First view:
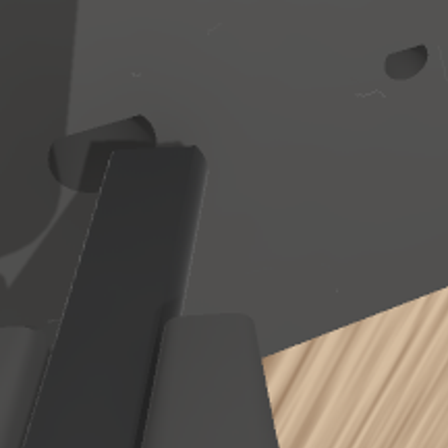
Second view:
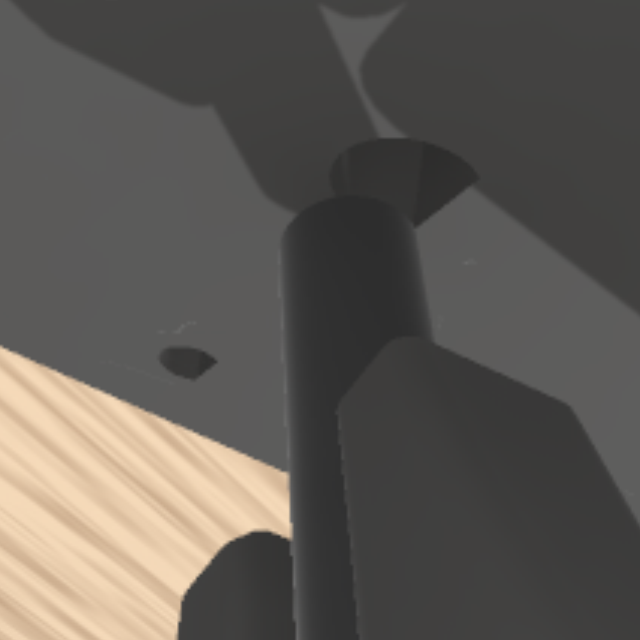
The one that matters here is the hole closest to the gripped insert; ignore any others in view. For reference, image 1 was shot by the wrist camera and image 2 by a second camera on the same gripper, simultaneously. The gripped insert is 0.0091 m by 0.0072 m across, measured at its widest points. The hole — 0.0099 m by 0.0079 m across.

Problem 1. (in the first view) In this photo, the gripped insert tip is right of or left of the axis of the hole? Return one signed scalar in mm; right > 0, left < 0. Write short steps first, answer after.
Tip at (159, 165), hole at (103, 150)
Gap along the axis ≈ 3.0 mm
Pushed straight in, it lands at (152, 145)
Its miss has a component of 49.2 px right
Scale that way ≈ 11.13 px/mm
Offset = 49.2 / 11.13 = 4.4 mm
So: +4.4

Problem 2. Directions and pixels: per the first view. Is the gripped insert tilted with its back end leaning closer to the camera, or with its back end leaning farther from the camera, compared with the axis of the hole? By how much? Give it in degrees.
Closer, 3°

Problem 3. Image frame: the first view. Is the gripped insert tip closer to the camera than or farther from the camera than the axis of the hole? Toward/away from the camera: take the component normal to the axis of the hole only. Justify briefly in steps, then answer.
The first view: tip at (159, 165), hole at (103, 150)
The second view: tip at (348, 248), hole at (406, 186)
Let g be the gap along the axis, d the offset away from the first view's camera, and s the offset to the right in the first view
s ≈ 4.4 mm
In the first view it looks 2.9 mm out along the axis: 0.65 g + 0.76 d - 0.02 s = 2.9
In the second view it looks 4.5 mm out along the axis: 0.81 g - 0.24 d + 0.54 s = 4.5
Solving: g = 3.0 mm, d = 1.3 mm
So: Farther

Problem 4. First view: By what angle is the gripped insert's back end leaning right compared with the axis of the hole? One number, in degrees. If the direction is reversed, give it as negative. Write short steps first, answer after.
Tip at (159, 165)
20 mm back along its center line: (115, 345)
If it were straight, that would be at (212, 328)
The difference has a component of 98.0 px left
At about 13.65 px/mm, that's 98.0 / 13.65 = 7.2 mm
Its back end leans asin(7.2 / 20) = 21° that way, so its tip points right
So: -21

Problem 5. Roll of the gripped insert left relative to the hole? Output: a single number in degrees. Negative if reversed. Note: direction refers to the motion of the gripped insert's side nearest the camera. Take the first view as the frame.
0
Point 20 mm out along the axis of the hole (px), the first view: (145, 310)
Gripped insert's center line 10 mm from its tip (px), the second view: (360, 356)
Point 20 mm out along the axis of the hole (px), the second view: (363, 478)
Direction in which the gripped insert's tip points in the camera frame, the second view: [0.00, -0.46, 0.89]
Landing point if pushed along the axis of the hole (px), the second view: (355, 209)
